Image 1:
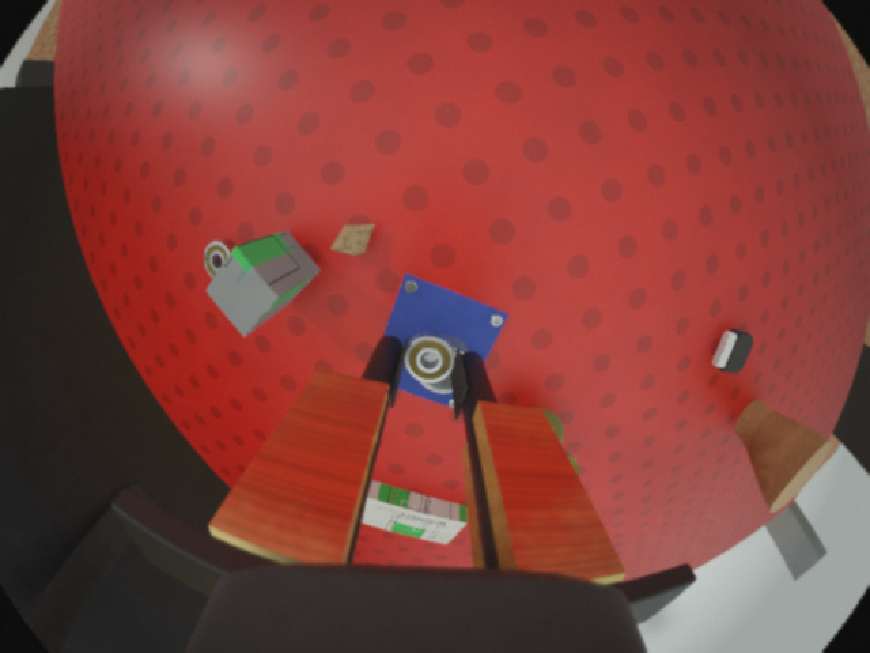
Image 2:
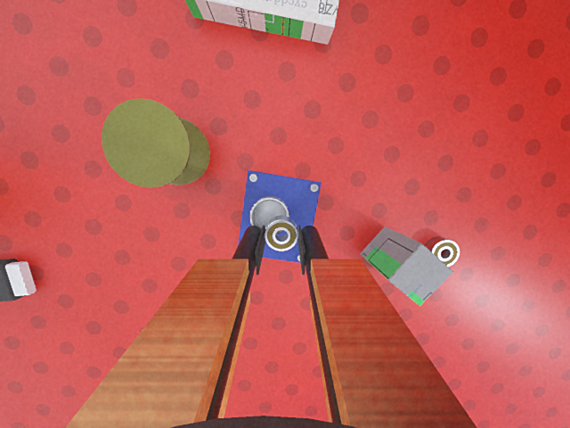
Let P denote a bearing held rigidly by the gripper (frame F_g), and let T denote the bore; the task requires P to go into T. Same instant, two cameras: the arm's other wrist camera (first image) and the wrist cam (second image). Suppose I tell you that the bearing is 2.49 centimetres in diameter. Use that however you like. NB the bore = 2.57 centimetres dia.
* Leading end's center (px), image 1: (430, 352)
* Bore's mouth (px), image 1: (443, 370)
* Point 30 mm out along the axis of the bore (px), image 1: (440, 404)
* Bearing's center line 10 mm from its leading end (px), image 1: (429, 360)
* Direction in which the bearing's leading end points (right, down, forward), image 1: [0.04, -0.28, 0.96]
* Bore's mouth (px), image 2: (269, 217)
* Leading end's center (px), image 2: (281, 230)
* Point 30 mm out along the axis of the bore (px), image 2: (268, 226)
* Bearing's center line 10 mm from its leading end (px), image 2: (281, 235)
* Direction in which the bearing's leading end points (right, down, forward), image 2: [-0.04, -0.29, 0.96]
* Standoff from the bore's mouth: 1.8 mm
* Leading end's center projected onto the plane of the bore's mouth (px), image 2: (281, 230)
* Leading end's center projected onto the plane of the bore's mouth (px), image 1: (430, 351)
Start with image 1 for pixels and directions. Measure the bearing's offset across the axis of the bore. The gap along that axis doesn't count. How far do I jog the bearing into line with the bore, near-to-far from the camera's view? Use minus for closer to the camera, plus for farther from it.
+11.2 mm
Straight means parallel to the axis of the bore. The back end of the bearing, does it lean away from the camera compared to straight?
No
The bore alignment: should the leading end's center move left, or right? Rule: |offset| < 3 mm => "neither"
Right
